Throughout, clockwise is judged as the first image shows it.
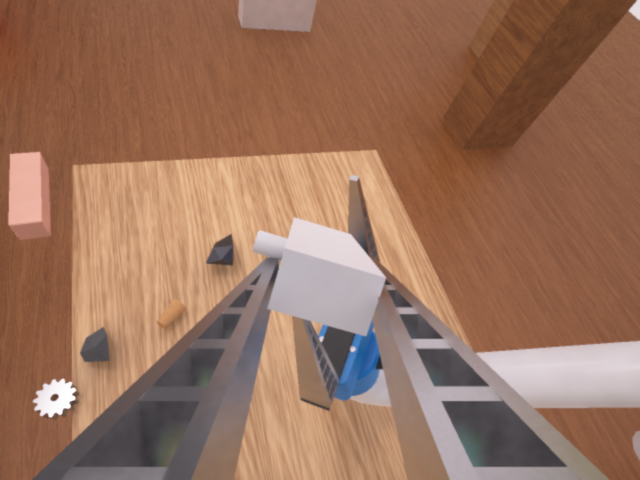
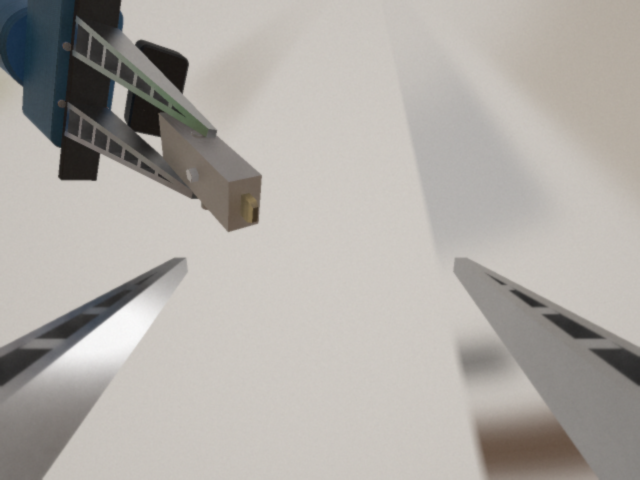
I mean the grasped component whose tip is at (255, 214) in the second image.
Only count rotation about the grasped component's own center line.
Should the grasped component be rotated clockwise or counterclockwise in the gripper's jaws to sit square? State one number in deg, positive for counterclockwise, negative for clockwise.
+17
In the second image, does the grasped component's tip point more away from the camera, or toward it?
Toward
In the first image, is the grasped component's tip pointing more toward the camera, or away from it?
Away
